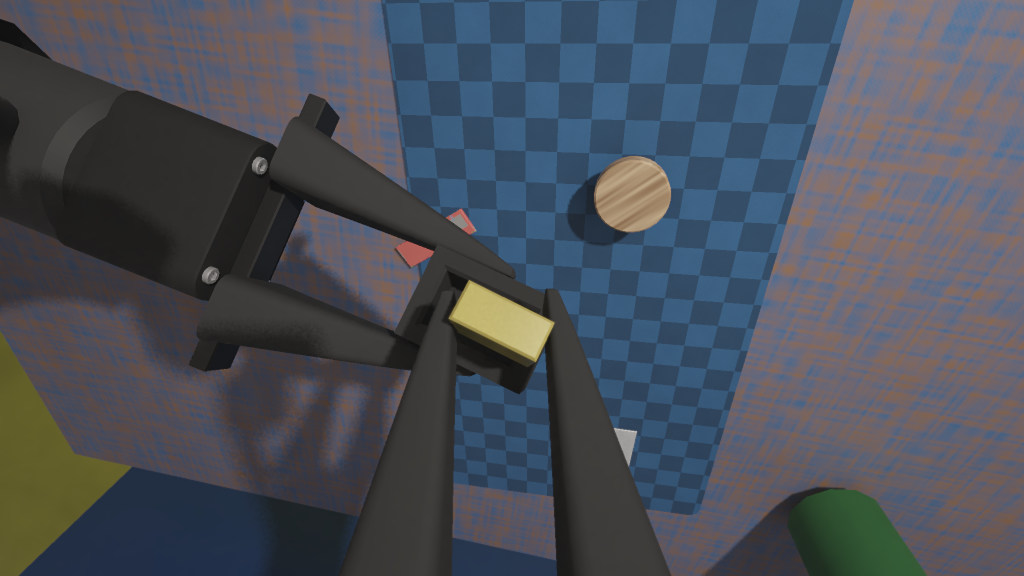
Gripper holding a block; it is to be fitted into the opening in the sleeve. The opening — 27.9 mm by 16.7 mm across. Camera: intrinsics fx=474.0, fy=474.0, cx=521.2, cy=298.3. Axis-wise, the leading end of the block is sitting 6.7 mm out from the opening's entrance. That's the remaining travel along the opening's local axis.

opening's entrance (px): [477, 317]
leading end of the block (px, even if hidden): [499, 333]
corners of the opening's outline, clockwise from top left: [446, 269], [535, 311], [509, 366], [419, 323]
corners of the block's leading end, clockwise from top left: [473, 302], [539, 335], [526, 364], [459, 330]
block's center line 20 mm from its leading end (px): [501, 322]
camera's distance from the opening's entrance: 13.1 cm
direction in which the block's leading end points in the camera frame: [-0.07, 0.19, 0.98]
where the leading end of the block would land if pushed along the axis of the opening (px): [503, 334]
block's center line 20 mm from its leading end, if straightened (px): [487, 328]
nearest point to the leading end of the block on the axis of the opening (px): [472, 315]
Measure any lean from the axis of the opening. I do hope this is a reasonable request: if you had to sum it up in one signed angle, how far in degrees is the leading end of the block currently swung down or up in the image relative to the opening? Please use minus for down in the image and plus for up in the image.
-4°
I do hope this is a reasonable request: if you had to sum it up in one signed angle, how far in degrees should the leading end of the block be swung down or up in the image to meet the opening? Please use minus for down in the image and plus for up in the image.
+4°
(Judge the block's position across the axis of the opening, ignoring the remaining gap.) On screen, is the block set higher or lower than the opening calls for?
lower
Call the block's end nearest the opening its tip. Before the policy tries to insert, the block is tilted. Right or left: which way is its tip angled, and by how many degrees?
Left, 9 degrees
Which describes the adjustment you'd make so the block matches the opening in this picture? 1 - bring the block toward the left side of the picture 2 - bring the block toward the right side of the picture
1
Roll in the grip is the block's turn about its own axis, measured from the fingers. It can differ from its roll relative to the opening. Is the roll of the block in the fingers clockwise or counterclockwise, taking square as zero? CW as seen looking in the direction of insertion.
clockwise
